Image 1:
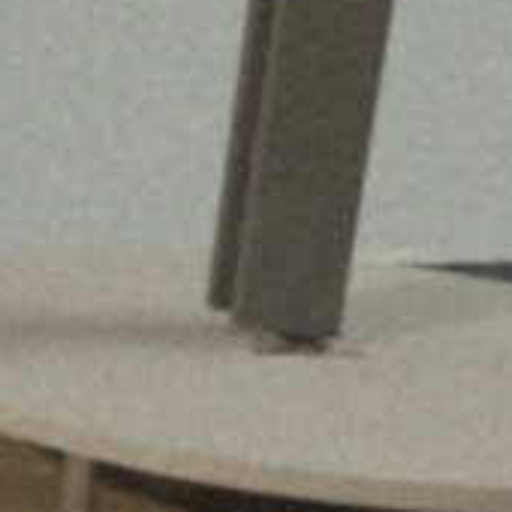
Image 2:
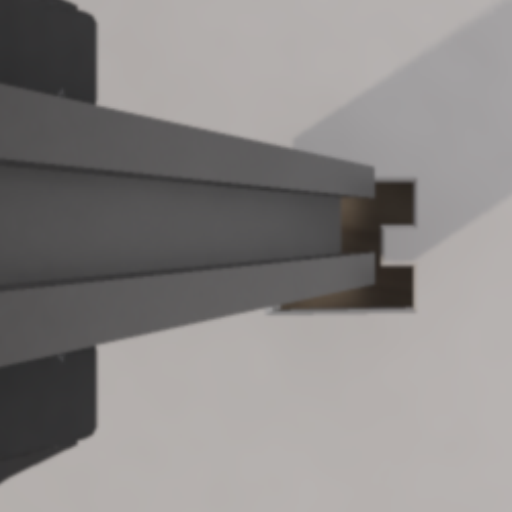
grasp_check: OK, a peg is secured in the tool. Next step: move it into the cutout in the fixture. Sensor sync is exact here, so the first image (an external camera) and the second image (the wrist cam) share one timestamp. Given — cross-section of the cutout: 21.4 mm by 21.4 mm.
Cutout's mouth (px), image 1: (294, 340)
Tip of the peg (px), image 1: (270, 320)
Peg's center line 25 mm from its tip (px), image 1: (291, 181)
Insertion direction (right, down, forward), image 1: [-0.11, 0.96, 0.27]
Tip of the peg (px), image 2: (309, 225)
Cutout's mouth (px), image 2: (342, 245)
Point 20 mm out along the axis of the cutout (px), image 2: (287, 248)
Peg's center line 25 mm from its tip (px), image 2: (238, 225)
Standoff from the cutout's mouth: 3 mm
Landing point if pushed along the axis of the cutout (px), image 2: (317, 225)
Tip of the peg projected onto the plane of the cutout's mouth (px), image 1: (268, 335)
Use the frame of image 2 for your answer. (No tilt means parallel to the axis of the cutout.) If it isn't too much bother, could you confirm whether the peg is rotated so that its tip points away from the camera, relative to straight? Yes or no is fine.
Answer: Yes
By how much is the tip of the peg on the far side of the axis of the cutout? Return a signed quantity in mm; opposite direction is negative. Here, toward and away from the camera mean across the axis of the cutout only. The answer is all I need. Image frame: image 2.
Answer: +4
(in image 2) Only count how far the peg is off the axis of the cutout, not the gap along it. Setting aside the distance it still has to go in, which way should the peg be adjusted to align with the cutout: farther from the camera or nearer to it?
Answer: Nearer
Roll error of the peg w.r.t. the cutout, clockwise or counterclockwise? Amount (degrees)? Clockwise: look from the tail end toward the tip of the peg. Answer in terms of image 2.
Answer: 0 deg
